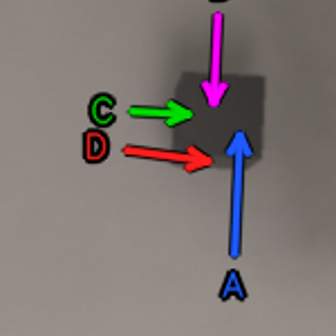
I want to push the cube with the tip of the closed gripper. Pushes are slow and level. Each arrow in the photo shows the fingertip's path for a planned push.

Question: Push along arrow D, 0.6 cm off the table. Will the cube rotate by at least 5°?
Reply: Yes
